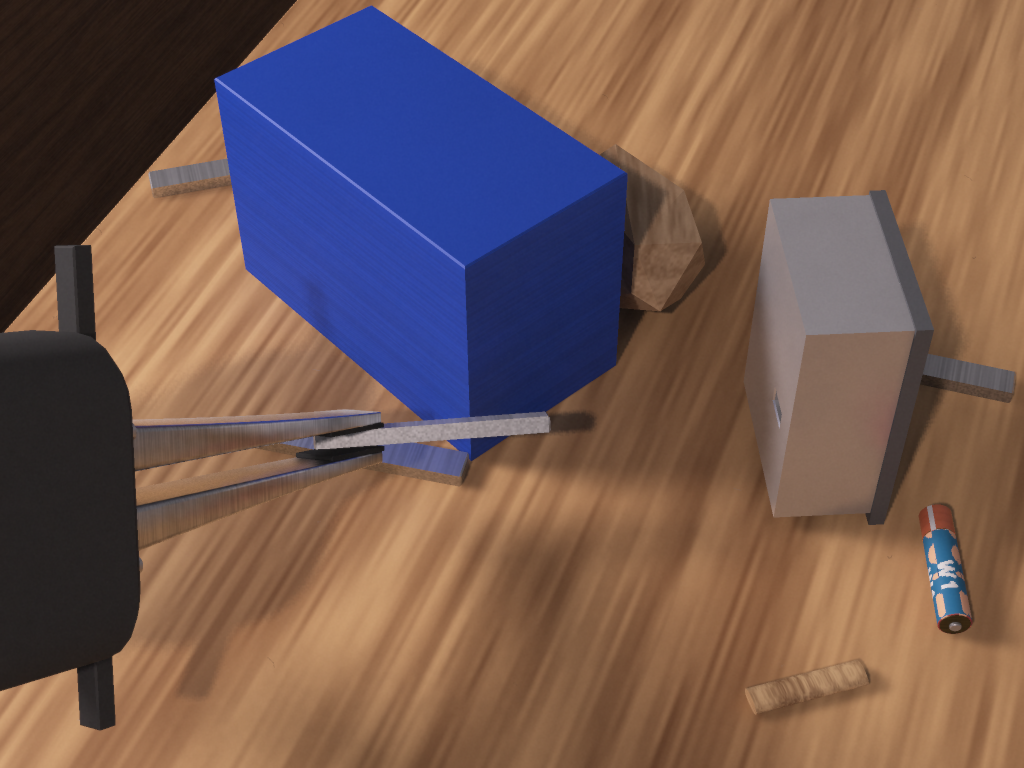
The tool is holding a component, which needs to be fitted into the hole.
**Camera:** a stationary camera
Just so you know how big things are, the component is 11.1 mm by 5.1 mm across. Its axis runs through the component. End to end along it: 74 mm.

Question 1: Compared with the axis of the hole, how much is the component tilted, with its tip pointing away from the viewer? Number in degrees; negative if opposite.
1
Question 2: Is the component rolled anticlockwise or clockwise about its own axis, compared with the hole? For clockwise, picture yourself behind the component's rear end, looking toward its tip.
anticlockwise
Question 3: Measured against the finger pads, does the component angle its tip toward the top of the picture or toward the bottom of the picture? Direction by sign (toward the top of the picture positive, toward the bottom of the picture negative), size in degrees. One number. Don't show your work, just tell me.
3
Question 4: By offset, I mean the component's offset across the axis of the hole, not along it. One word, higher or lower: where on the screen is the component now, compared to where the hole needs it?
lower
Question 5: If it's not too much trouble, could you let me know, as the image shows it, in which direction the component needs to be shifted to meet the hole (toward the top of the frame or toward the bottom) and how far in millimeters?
Toward the top of the frame, 1 mm
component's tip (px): (549, 421)
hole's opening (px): (777, 407)
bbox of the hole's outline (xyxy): [773, 388, 781, 426]
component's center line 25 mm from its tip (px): (470, 427)
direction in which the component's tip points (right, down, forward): [1.00, -0.07, 0.07]
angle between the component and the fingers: 50°
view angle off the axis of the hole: 78°
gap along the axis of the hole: 73 mm
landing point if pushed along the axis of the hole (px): (776, 411)
